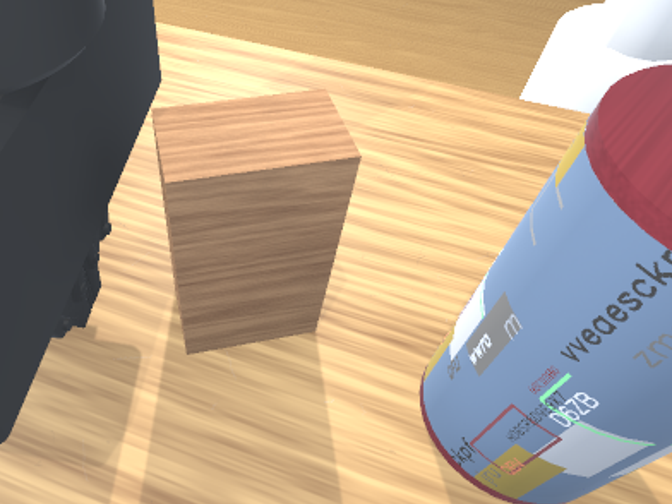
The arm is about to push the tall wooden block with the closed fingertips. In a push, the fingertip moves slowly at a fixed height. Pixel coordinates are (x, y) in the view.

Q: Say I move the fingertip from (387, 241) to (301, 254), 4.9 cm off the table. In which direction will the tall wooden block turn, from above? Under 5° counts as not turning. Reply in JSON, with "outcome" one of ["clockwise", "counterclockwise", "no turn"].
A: {"outcome": "clockwise"}
